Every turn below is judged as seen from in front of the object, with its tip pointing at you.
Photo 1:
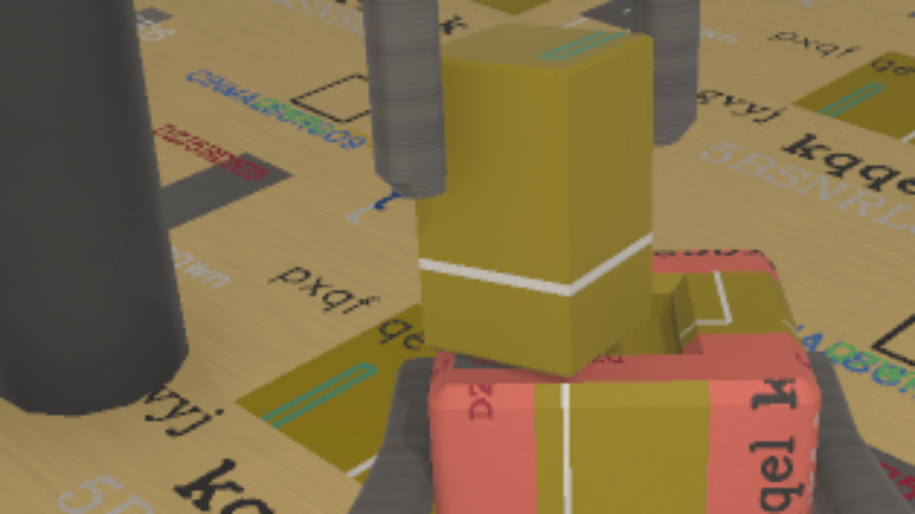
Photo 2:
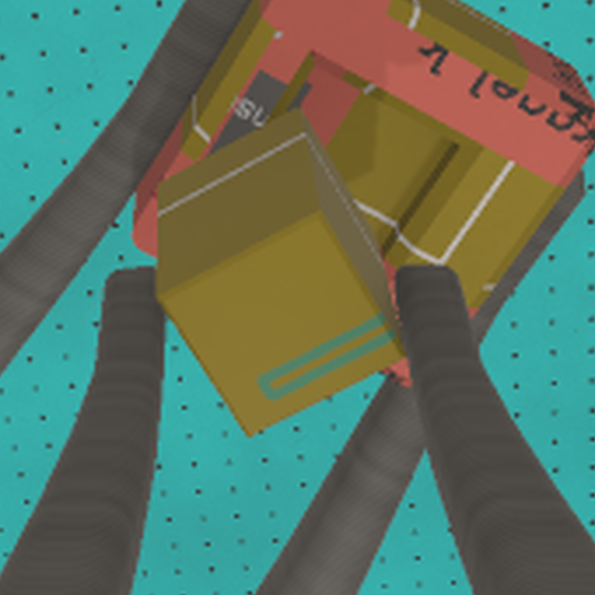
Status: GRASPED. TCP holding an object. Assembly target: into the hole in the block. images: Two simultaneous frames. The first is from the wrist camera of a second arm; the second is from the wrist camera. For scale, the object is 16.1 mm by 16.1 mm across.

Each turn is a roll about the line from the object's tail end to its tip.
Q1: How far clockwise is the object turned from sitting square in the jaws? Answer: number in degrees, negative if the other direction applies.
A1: 29
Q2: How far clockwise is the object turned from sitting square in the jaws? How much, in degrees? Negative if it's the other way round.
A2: 29
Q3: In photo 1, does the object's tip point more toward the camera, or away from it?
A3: Away
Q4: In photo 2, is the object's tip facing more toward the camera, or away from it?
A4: Away
